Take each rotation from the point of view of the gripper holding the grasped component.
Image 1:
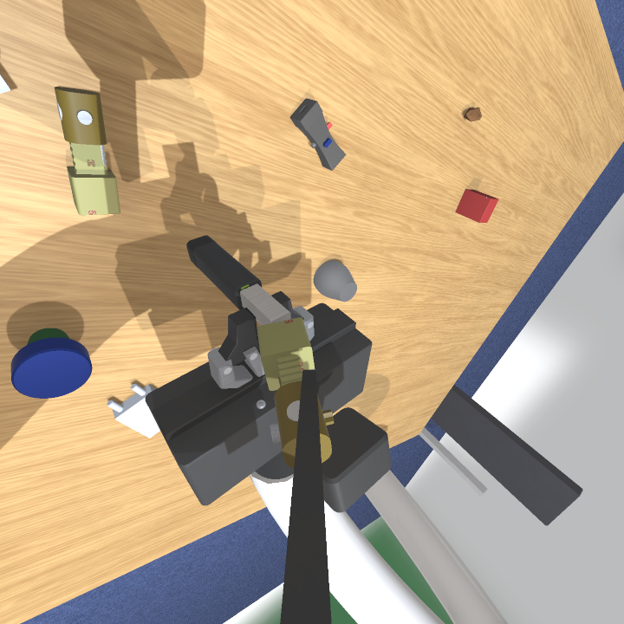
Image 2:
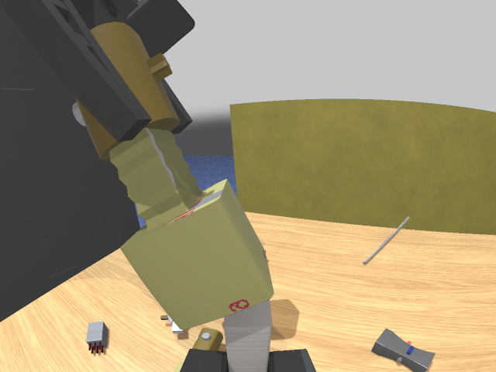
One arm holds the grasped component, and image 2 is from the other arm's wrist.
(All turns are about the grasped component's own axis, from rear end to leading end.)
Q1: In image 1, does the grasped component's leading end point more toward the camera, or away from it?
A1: away
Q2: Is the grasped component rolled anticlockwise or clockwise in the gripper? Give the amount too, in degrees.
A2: anticlockwise, 6 deg
